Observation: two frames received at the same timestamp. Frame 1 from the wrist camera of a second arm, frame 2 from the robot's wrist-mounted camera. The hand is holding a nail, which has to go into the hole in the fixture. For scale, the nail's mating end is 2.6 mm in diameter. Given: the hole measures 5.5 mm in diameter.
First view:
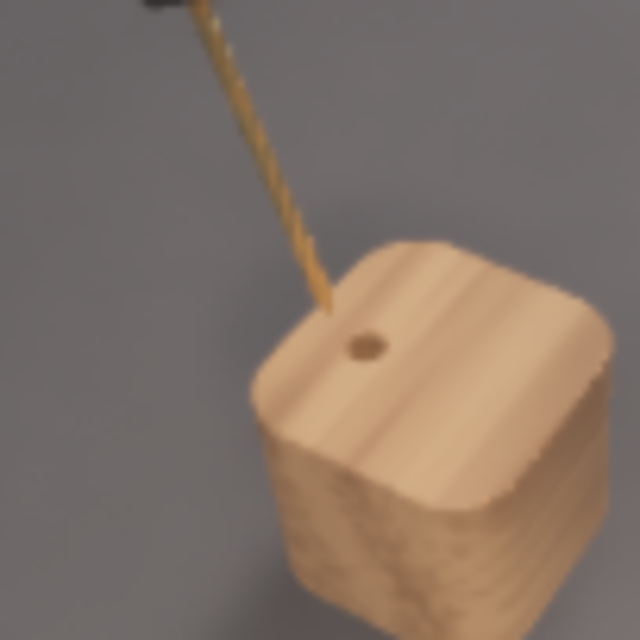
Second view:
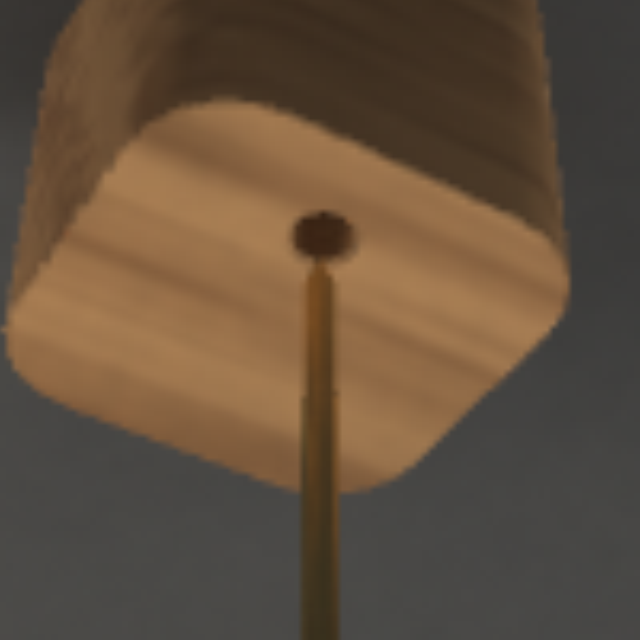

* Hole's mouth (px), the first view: (365, 345)
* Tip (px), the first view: (331, 314)
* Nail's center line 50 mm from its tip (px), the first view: (207, 25)
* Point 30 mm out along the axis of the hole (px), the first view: (343, 189)
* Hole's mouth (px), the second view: (322, 240)
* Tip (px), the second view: (320, 260)
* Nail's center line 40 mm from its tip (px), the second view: (320, 608)
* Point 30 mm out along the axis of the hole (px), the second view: (319, 521)
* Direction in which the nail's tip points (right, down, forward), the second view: [0.00, -0.73, 0.68]
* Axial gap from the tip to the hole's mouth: 6.6 mm
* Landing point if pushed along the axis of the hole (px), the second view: (320, 204)
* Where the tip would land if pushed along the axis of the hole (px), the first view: (336, 346)
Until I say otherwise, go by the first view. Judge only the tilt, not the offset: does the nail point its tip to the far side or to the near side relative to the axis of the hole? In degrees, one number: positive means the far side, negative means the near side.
-2.5
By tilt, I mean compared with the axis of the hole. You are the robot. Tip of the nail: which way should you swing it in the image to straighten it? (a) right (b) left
b
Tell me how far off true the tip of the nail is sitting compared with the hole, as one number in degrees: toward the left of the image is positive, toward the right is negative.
-10.1°
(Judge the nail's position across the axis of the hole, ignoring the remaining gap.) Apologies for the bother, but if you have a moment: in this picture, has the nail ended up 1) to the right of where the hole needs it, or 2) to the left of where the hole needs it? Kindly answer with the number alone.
2
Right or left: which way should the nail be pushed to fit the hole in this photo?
It should be pushed to the right.
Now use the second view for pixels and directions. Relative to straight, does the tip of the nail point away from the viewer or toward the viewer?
away
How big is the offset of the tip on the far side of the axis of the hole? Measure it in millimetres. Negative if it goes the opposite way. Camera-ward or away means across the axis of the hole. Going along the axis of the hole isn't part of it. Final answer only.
-4.1
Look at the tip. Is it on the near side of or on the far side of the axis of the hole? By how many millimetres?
Near side, 4.1 mm
